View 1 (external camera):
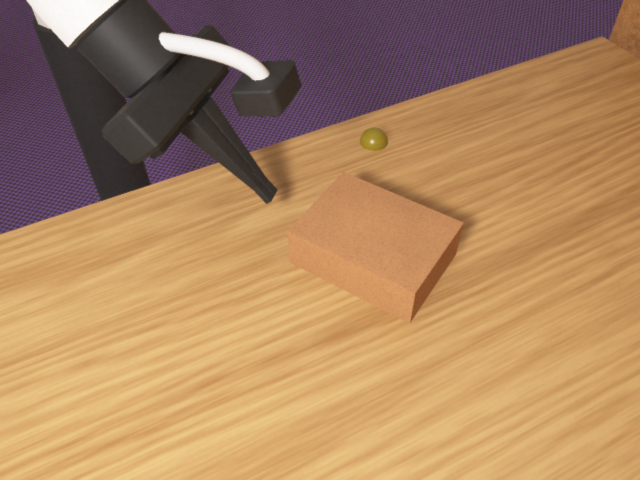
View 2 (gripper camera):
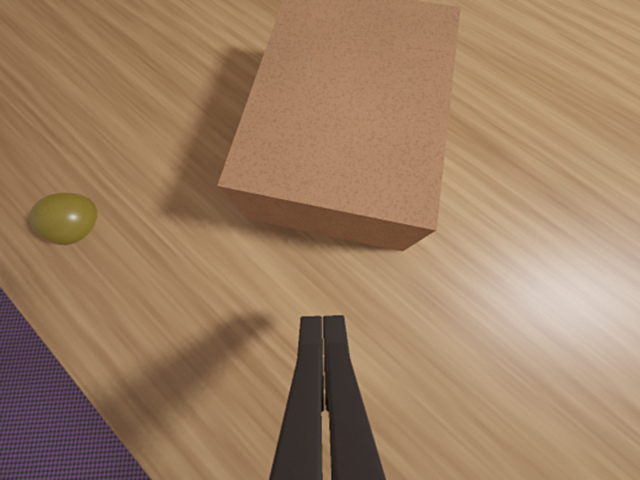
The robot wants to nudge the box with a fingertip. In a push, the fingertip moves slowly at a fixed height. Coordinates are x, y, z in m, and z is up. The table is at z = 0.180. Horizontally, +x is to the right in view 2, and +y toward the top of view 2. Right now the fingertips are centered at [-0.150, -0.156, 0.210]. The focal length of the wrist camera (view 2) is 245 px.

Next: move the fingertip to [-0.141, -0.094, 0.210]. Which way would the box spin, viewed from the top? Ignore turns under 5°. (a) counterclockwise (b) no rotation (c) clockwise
b

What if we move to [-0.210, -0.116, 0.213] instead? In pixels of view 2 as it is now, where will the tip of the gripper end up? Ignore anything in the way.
[184, 225]

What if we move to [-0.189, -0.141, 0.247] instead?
[183, 275]
